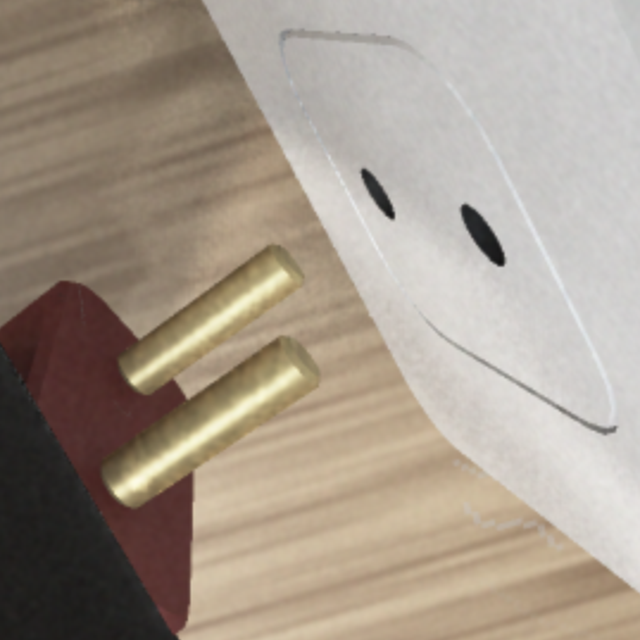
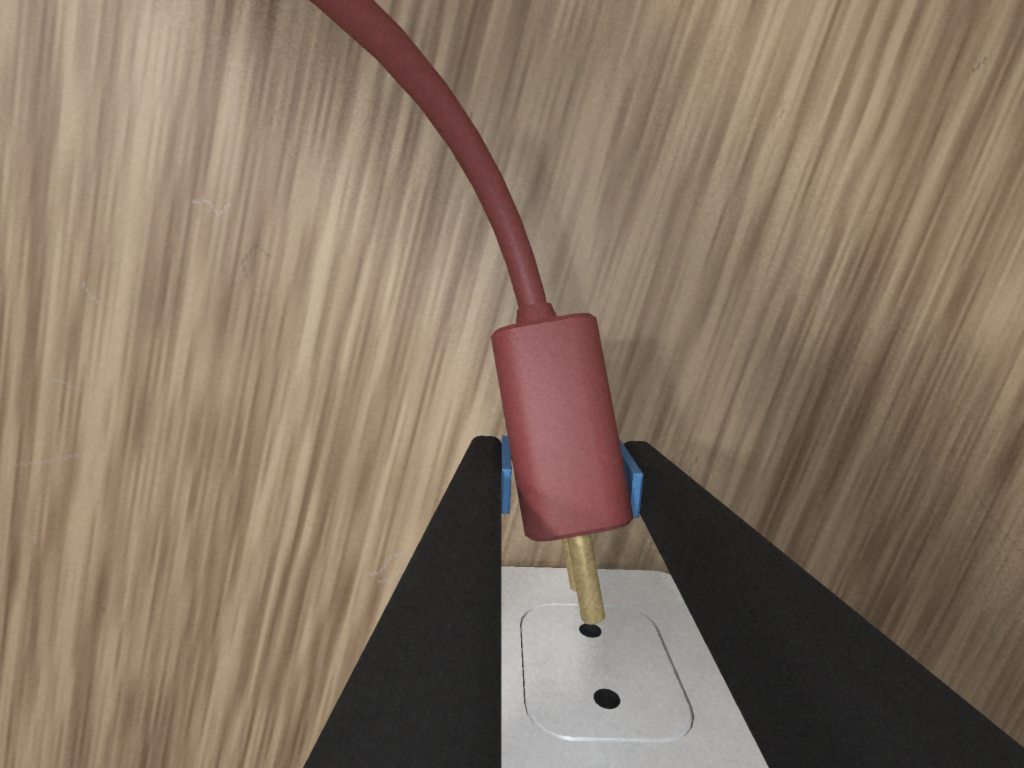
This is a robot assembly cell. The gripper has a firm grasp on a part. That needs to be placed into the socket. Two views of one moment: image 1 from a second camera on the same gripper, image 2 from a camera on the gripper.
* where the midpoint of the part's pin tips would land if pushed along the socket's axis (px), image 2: (583,650)

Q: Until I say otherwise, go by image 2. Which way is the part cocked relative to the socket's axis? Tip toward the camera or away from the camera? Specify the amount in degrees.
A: toward, 14°

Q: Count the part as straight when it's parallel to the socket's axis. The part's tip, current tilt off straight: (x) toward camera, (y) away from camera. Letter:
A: x
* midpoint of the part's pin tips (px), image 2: (586,603)
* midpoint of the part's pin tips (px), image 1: (297,305)
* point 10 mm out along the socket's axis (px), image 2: (601,616)

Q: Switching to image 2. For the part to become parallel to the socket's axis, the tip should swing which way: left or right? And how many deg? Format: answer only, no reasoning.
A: left, 15°
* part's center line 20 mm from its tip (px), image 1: (97,445)
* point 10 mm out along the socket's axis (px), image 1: (303,282)
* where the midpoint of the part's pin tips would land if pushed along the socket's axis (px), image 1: (423,234)

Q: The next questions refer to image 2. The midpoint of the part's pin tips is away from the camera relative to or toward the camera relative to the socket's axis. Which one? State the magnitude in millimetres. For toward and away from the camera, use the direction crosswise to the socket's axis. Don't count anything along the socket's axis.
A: away, 3 mm

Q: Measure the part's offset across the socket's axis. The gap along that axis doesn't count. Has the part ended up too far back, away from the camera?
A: Yes
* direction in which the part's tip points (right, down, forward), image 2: [0.17, 0.98, -0.07]
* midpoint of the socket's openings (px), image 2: (597,661)
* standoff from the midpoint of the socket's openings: 11 mm
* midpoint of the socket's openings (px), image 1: (425,212)
